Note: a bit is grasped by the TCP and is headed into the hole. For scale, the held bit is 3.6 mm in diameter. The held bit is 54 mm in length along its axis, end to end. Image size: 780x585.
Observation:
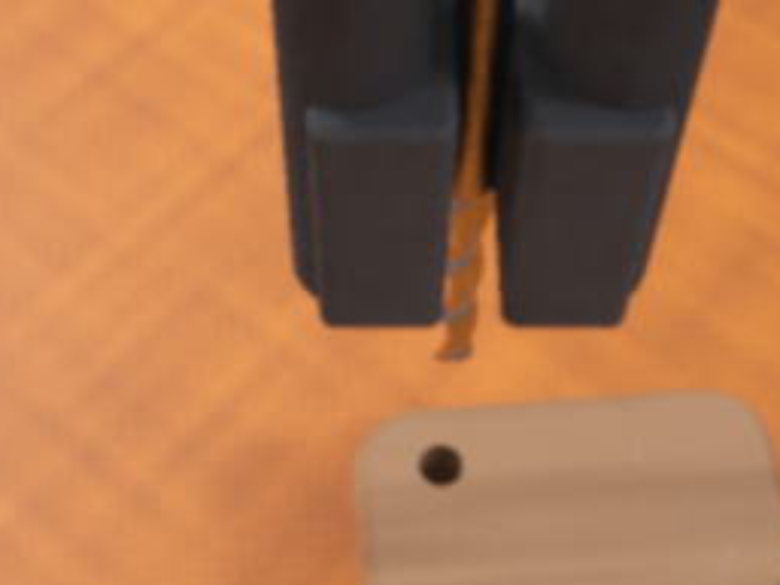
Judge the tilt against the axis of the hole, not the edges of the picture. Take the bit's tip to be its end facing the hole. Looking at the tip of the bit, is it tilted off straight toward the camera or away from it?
Away
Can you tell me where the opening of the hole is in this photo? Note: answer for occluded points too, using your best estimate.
[440, 465]
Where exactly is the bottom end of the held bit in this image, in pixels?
[453, 354]
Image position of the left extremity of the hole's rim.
[417, 463]
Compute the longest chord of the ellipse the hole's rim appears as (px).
46
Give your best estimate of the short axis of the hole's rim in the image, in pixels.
42
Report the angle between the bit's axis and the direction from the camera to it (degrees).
24
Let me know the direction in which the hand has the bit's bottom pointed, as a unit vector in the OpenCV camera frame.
[0.01, 0.46, 0.89]
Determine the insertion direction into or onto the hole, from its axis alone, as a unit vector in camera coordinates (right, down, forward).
[0.00, 0.55, 0.83]
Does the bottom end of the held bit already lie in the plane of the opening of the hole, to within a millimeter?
no
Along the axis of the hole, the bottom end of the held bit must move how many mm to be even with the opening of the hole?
23.3 mm
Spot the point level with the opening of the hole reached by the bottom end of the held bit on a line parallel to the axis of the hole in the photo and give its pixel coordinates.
[442, 469]
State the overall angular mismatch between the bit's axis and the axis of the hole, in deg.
6
